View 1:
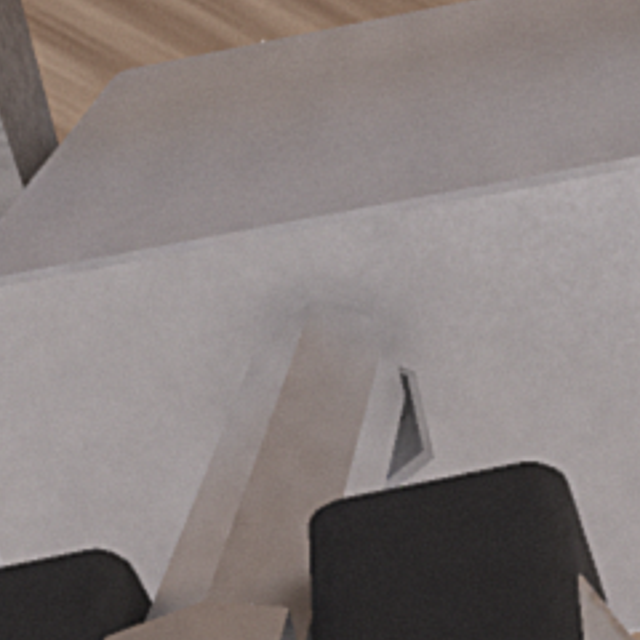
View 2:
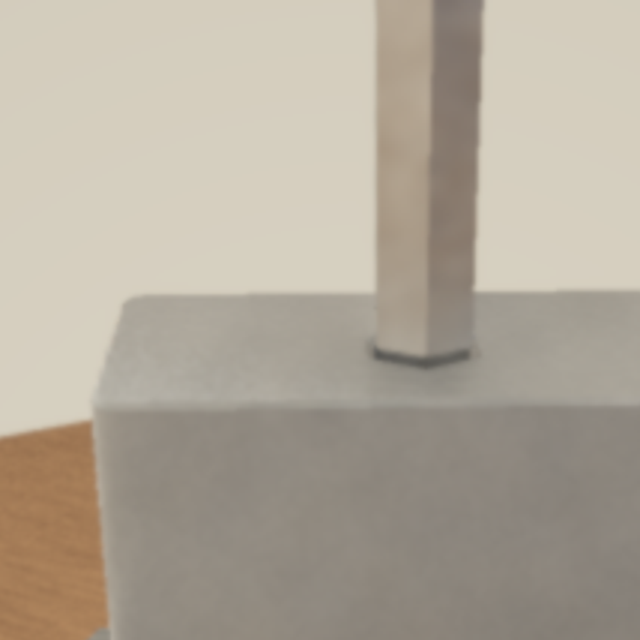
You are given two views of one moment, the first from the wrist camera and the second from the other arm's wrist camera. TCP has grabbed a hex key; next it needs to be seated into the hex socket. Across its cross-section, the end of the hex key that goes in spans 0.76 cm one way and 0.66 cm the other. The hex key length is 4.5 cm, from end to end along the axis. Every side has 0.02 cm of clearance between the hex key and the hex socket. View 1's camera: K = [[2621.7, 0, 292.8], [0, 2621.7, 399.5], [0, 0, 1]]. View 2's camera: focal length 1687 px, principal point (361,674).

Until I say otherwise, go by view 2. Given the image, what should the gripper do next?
Shift the hex key 4 mm to the far side. Then slide it straight in.

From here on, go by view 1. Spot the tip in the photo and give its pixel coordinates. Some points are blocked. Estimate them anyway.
(331,368)

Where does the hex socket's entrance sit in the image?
(346,428)

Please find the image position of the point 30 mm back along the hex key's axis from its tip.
(253,617)

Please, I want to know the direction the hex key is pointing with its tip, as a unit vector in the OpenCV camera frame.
[0.11, -0.33, 0.94]

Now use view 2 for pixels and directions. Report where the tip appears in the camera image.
(422,344)

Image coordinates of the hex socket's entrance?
(422,347)

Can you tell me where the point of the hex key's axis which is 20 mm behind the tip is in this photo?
(428,41)

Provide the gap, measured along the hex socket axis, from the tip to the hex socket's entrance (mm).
1 mm

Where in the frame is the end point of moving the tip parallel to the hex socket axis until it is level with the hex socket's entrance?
(422,364)

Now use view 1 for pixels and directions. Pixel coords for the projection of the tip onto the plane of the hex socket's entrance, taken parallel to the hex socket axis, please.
(334,359)
